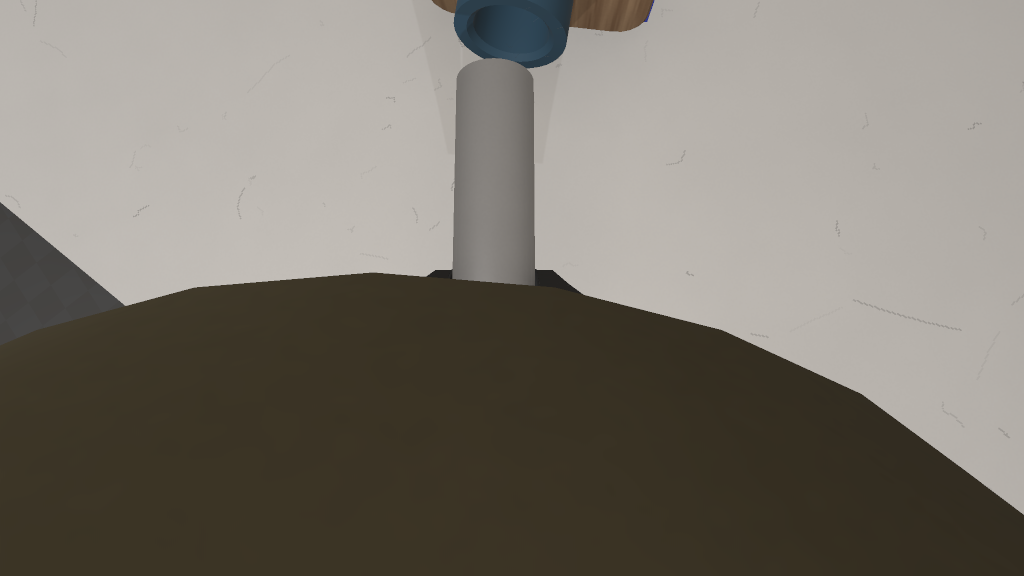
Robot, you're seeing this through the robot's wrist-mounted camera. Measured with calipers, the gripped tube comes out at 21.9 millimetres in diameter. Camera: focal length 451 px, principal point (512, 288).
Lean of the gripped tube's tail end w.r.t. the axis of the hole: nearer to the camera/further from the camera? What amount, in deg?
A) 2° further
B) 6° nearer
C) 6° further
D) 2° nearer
B
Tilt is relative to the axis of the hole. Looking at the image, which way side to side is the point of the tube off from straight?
Left
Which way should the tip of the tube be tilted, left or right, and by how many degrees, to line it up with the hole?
Right, 9 degrees
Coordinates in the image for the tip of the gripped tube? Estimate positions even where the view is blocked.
(495, 83)
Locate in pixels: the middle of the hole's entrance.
(510, 36)
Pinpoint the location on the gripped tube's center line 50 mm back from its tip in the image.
(494, 255)
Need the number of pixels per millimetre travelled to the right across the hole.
3.5
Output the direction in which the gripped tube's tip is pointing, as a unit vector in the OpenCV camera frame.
[0.00, -0.99, 0.15]
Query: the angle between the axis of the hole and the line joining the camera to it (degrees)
58°
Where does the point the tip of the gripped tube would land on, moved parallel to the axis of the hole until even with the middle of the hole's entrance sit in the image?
(503, 33)
